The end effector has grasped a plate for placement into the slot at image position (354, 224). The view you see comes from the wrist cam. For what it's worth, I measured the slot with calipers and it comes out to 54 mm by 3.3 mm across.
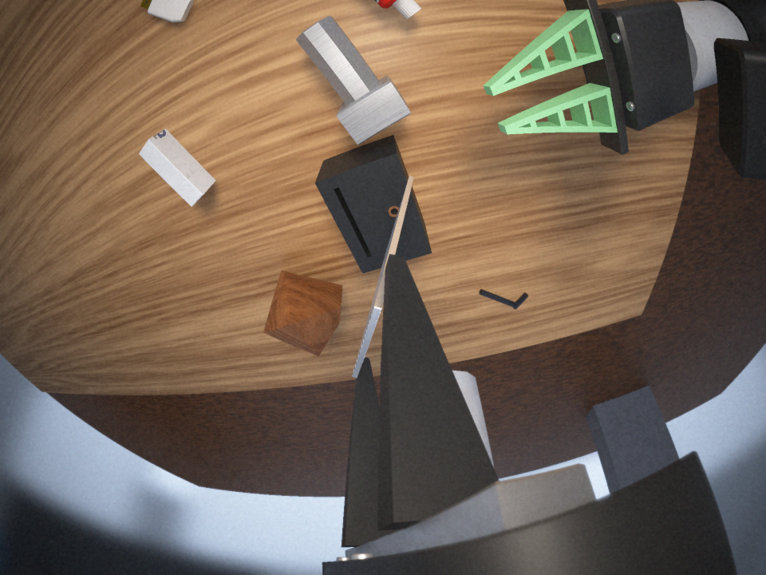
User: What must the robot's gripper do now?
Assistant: Swing the plate's tail end 12° right and 4° closer to the camera, pivoting on its tip. Turn it 33° counterclockwise, as seen from its tail end. Move the plate 26.8 mm left and 13.2 mm farther from the camera. Then slide it straight in.
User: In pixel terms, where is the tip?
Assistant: (399, 215)
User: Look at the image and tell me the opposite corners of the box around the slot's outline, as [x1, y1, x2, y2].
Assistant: [333, 187, 372, 257]
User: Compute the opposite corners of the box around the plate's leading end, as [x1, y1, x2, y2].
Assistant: [386, 175, 414, 249]
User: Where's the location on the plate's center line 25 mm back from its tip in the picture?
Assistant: (392, 242)
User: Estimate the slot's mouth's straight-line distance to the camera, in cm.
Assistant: 20.4 cm
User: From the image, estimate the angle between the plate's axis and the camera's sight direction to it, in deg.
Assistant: 35
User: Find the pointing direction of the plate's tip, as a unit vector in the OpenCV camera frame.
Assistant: [0.18, -0.71, 0.68]
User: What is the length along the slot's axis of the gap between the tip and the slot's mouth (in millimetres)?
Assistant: 11.9
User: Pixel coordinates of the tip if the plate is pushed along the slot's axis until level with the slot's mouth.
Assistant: (398, 205)
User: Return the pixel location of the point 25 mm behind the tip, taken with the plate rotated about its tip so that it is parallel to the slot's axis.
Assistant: (402, 240)
